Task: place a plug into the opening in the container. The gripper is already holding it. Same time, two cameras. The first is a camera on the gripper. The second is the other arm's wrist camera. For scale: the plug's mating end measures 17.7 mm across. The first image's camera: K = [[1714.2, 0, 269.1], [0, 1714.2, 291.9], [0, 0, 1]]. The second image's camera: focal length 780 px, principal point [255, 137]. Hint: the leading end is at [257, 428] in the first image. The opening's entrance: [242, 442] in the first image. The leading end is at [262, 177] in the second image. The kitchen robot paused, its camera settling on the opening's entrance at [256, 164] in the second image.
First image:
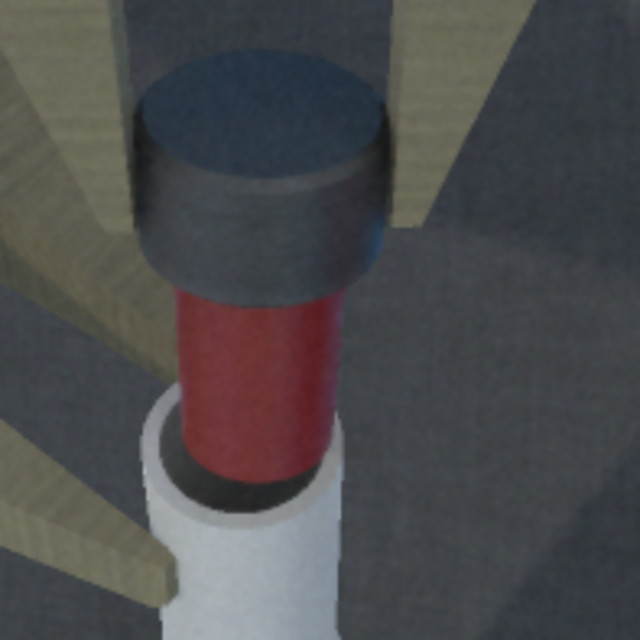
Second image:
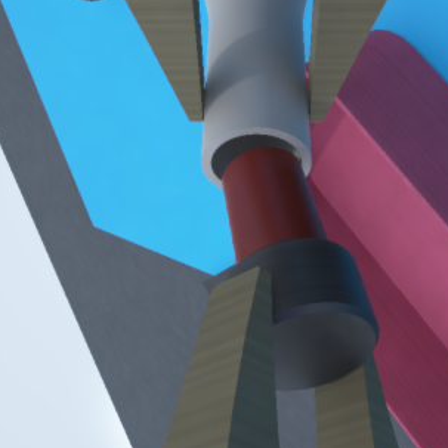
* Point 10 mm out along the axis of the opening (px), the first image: [240, 389]
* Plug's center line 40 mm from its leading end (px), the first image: [262, 123]
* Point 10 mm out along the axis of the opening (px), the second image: [256, 203]
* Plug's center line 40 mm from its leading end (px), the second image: [306, 345]
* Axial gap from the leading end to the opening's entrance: 2.5 mm
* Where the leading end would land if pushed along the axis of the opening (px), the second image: [262, 167]
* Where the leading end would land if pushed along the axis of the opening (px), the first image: [258, 441]
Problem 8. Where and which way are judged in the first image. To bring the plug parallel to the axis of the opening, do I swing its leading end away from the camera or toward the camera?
Away
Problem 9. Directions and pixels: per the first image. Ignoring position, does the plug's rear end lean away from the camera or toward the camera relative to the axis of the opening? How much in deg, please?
Away, 12.1°
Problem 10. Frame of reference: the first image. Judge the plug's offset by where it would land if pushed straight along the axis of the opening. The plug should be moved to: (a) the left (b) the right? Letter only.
a
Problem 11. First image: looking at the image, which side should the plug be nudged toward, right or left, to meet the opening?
left
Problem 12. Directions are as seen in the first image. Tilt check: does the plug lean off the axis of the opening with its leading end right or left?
Left
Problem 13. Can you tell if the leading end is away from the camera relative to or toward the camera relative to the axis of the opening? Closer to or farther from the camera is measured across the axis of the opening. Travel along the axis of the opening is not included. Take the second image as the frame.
Away
